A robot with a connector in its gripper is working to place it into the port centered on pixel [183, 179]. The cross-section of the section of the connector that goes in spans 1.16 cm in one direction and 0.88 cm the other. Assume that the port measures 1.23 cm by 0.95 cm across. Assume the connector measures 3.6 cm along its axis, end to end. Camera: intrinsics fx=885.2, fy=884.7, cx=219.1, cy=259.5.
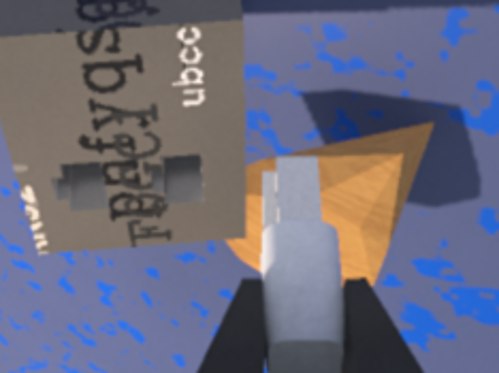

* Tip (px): (295, 180)
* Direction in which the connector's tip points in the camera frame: [0.02, -0.77, 0.64]
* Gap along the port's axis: 13.6 mm
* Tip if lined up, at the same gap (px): (186, 234)
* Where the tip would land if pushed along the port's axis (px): (285, 125)
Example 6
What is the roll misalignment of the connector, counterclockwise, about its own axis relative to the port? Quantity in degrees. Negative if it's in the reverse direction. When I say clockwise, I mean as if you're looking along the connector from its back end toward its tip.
0
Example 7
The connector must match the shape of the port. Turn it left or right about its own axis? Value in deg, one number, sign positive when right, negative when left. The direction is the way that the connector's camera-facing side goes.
0
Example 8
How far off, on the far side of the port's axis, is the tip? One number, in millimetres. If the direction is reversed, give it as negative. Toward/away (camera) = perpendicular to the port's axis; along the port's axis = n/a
-10.2
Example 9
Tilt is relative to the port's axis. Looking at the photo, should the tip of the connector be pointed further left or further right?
It should be pointed further left.
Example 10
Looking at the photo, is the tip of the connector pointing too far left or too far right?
It's pointing too far right.
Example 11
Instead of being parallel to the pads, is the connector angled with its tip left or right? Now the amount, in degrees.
0°
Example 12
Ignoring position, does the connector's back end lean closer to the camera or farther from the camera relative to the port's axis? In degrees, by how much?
1° closer
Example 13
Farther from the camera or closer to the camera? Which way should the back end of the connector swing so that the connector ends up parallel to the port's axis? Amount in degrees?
1° farther
